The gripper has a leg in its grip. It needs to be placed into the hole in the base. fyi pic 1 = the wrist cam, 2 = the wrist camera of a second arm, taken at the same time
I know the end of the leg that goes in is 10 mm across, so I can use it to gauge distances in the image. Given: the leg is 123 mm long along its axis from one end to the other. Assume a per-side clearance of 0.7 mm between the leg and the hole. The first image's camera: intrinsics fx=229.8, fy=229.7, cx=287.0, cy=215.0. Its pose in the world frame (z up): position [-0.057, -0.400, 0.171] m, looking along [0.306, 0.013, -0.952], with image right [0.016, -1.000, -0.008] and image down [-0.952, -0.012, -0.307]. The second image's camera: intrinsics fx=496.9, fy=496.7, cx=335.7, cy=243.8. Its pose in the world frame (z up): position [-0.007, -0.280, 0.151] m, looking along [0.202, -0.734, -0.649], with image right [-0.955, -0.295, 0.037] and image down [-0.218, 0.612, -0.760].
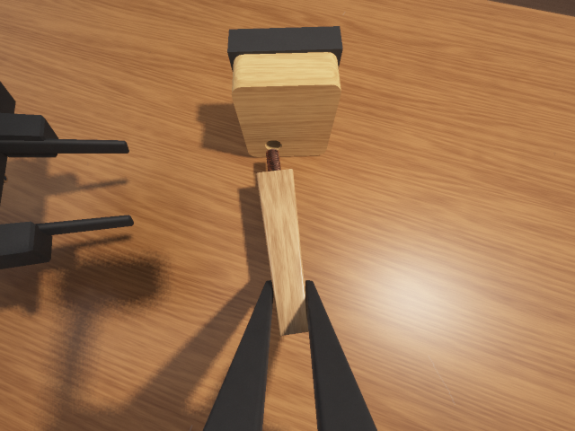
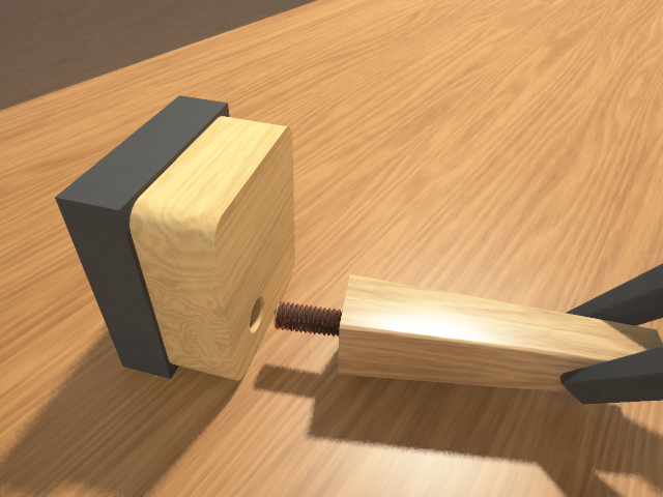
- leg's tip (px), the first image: x=272, y=152
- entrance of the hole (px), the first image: x=273, y=145
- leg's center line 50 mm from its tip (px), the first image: x=279, y=214
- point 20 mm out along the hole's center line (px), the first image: x=273, y=168
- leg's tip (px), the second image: x=277, y=315
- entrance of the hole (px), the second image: x=257, y=314
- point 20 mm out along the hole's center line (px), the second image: x=311, y=326
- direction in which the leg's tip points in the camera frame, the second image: [-0.99, -0.11, 0.11]
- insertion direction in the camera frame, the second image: [-0.97, -0.19, 0.17]
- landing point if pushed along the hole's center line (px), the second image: x=255, y=310
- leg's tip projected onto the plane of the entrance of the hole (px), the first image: x=272, y=143
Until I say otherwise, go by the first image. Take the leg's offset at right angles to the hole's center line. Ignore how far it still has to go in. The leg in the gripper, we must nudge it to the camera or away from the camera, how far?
Away from the camera, 3.1 mm.
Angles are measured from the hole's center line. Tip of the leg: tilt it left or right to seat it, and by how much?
Right by 6°
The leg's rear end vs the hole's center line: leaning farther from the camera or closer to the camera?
closer
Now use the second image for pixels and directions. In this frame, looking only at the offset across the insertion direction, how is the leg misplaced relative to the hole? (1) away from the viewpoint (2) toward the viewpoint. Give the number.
2
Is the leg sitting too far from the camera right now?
No
